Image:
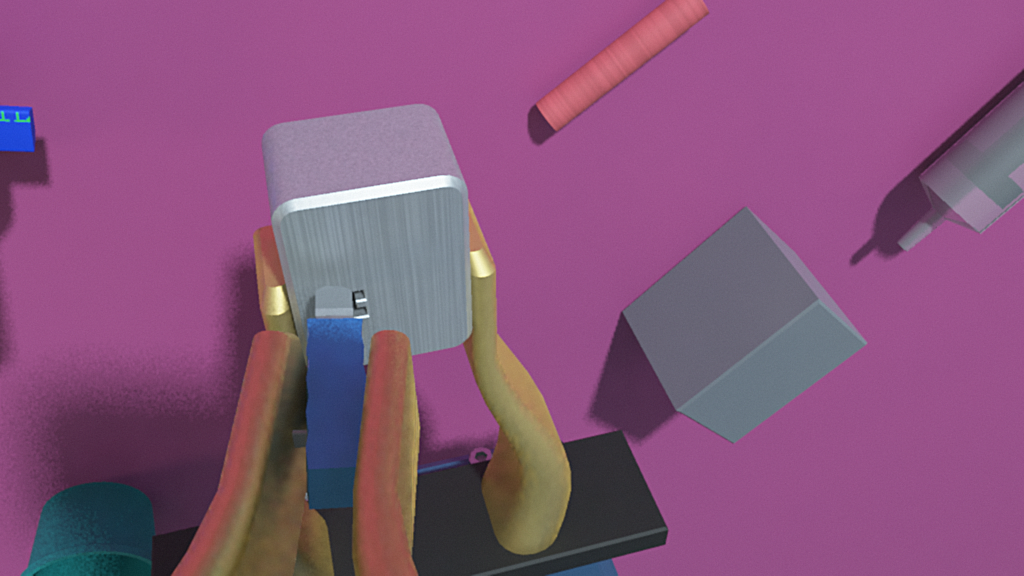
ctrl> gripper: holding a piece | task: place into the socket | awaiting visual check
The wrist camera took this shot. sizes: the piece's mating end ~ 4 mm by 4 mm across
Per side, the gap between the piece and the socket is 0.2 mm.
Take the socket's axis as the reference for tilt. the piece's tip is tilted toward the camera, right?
no

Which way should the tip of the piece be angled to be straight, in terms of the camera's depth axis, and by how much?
Toward the camera, 6°

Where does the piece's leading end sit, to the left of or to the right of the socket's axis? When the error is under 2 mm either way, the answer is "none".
none

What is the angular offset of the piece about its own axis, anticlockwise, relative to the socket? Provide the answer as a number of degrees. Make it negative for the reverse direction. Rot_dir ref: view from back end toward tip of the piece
-8

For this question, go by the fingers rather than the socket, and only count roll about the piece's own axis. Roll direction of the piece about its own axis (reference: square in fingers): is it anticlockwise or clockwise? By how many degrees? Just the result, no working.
clockwise, 7°

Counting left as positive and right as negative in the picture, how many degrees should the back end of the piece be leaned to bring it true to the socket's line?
-6°

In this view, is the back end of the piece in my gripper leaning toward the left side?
Yes

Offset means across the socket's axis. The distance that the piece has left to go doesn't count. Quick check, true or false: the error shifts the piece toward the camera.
True

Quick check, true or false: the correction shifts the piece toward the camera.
False
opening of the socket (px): x=347, y=306
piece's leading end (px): x=333, y=291
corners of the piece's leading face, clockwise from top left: x=325, y=285, x=341, y=285, x=340, y=297, x=325, y=297
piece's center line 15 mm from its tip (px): x=335, y=381
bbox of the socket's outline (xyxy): [327, 291, 367, 322]
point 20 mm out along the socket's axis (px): x=374, y=436
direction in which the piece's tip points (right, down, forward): [-0.17, -0.61, 0.77]
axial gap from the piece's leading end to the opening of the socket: 2.1 mm
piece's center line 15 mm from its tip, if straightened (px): x=352, y=389
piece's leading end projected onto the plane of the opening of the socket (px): x=330, y=279
